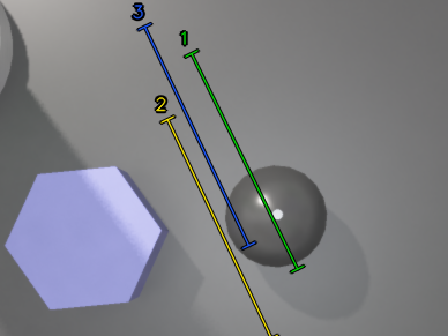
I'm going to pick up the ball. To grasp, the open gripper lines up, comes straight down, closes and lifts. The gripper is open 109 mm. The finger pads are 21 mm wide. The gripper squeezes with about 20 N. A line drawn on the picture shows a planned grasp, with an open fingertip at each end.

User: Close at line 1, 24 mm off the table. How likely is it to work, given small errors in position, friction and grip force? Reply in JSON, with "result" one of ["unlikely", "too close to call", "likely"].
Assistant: {"result": "likely"}
